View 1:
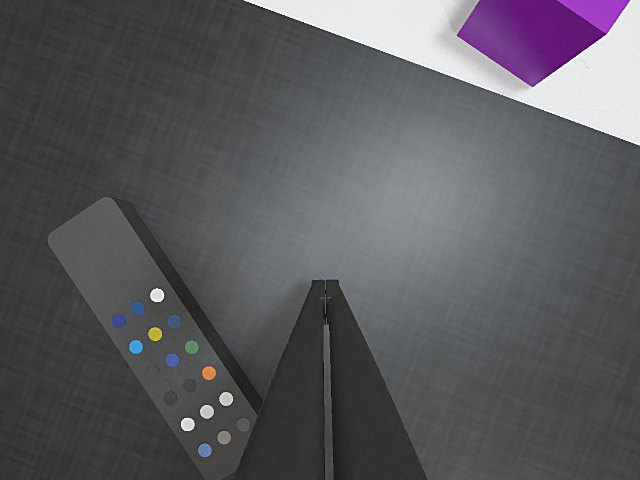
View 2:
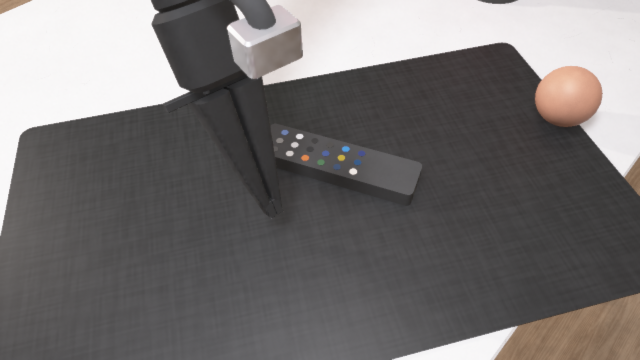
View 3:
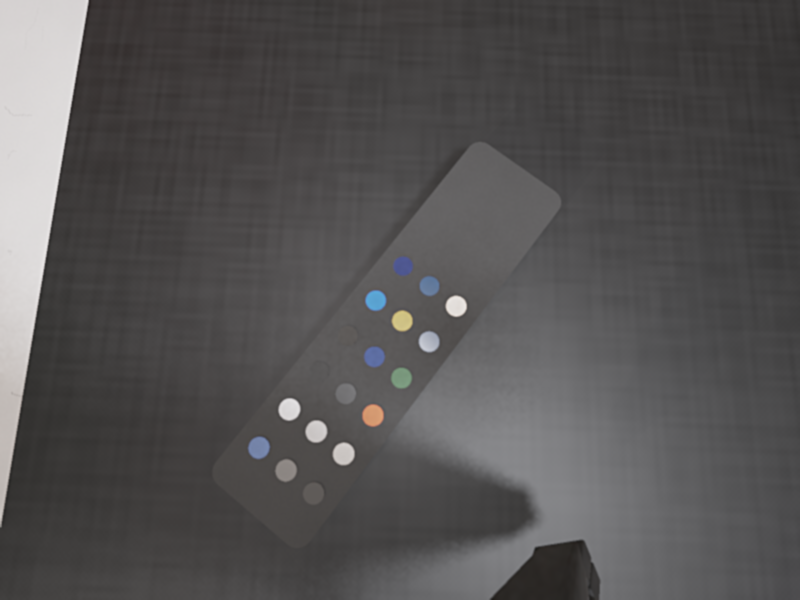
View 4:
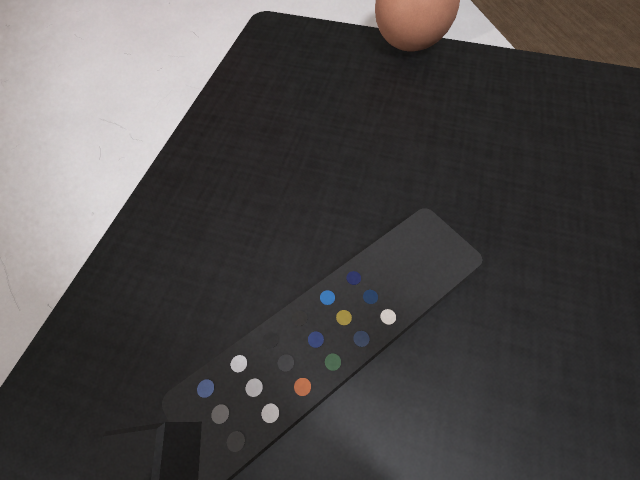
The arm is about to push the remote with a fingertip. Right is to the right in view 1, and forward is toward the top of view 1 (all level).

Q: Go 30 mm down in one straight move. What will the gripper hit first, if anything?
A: The table
